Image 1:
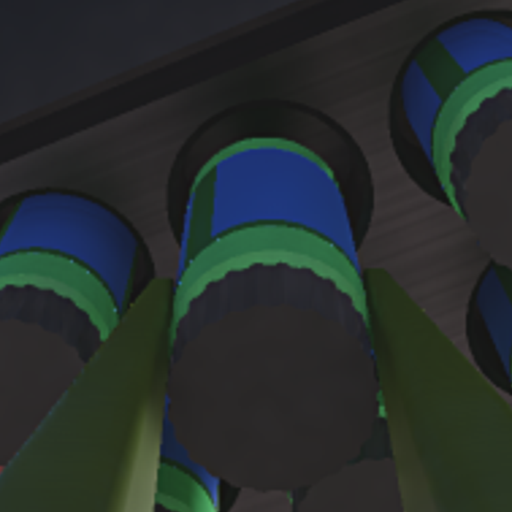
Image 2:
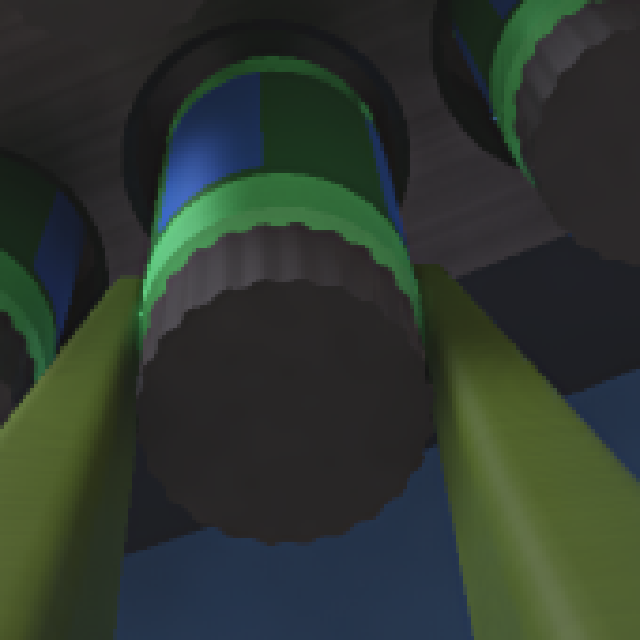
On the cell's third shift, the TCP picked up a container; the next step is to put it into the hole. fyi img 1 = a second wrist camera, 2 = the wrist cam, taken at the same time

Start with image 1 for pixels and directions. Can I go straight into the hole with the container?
Yes. It's lined up and straight, so push it straight in.
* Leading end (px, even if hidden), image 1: (265, 208)
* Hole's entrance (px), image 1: (270, 200)
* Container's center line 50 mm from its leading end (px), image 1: (271, 344)
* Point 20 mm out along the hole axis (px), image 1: (272, 244)
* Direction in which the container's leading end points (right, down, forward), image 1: [0.05, -0.29, 0.96]
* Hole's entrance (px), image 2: (266, 160)
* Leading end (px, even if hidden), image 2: (273, 156)
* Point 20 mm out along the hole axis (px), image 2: (268, 220)
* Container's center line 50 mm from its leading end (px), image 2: (281, 338)
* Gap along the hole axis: 1.4 mm
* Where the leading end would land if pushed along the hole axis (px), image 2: (273, 153)
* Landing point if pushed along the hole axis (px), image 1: (265, 205)
